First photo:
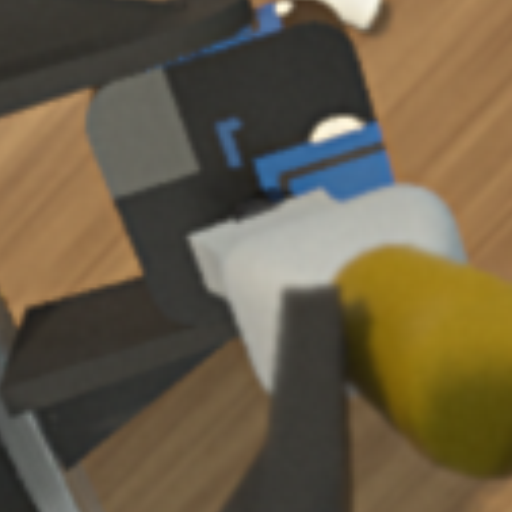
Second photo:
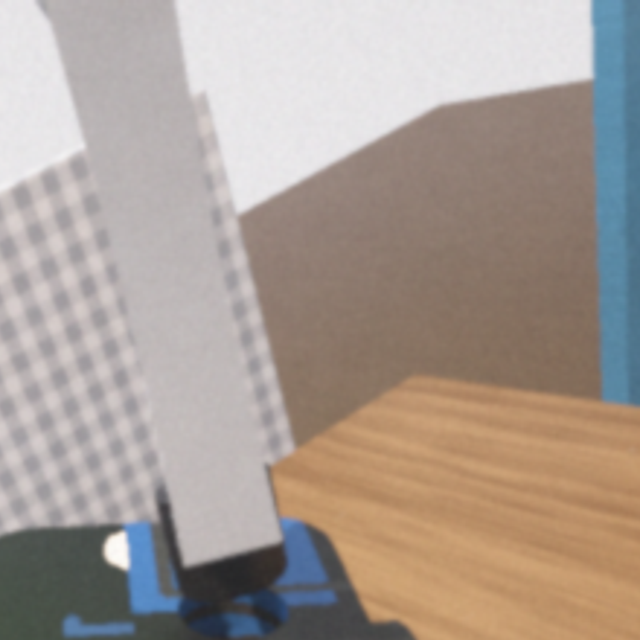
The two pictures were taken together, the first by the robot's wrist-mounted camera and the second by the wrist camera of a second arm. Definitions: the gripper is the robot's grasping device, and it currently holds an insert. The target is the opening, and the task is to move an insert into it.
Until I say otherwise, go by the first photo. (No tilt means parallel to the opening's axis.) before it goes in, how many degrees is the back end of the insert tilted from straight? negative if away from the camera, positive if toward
+15°

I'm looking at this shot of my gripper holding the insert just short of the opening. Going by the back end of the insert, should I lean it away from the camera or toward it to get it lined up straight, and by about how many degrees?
Away from the camera, 15°

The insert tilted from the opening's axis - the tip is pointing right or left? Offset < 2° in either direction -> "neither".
left

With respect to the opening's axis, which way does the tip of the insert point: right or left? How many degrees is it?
left, 8°

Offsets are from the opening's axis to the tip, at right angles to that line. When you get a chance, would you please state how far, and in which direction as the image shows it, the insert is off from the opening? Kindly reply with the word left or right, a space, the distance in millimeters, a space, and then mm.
left 2 mm
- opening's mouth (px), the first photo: (273, 221)
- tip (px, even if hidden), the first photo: (258, 235)
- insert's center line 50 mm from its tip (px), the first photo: (339, 286)
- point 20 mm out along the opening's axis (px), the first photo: (282, 282)
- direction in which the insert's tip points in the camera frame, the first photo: [-0.23, -0.23, 0.95]
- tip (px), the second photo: (233, 578)
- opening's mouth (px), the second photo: (232, 608)
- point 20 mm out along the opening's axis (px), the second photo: (246, 374)
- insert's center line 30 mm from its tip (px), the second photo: (140, 165)
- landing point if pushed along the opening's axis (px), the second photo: (230, 622)
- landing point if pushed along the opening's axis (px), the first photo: (257, 223)
